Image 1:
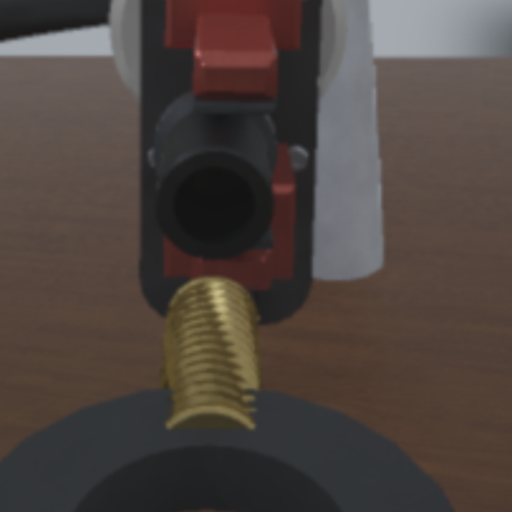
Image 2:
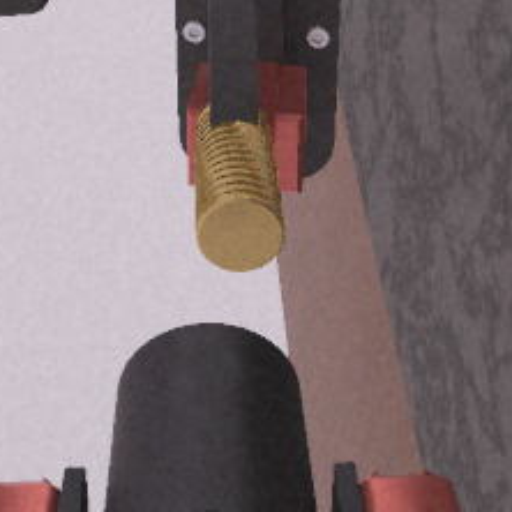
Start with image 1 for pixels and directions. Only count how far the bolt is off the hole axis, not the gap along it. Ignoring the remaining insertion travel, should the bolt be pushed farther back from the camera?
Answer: No.

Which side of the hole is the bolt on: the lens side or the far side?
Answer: the far side
